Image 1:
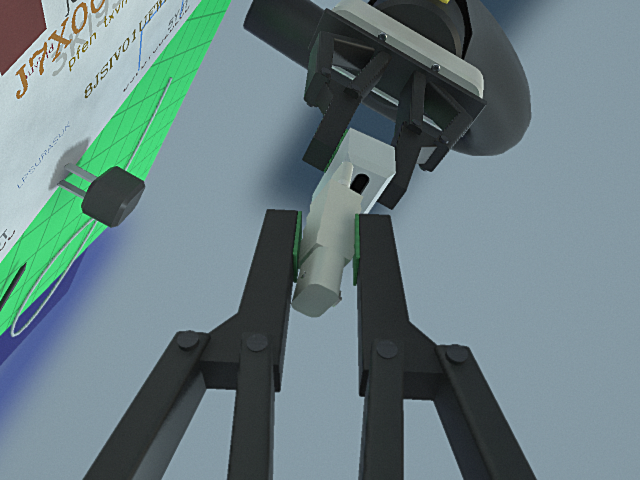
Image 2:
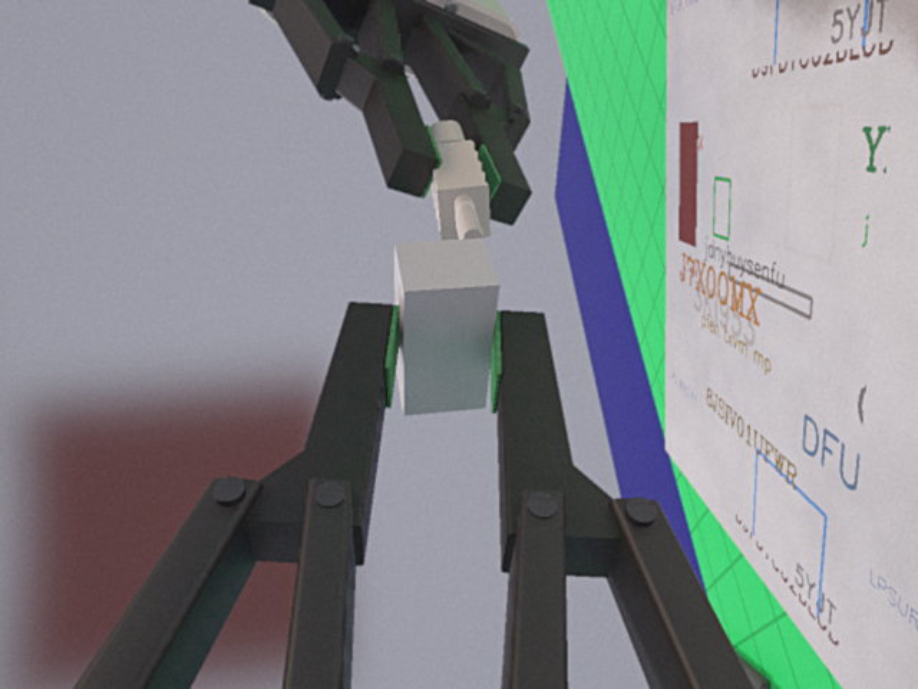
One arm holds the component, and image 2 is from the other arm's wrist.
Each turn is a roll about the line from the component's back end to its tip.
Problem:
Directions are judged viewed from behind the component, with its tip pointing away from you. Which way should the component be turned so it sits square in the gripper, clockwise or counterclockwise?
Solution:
counterclockwise
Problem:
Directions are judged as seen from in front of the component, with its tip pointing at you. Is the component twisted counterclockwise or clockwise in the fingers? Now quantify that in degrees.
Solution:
28.3° counterclockwise
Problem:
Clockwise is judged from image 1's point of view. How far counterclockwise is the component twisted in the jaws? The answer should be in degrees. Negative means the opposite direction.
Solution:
-28.3
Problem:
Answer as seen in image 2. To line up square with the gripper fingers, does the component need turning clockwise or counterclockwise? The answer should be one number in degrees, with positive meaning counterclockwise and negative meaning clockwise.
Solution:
-28.3
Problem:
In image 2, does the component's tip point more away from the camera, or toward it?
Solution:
toward
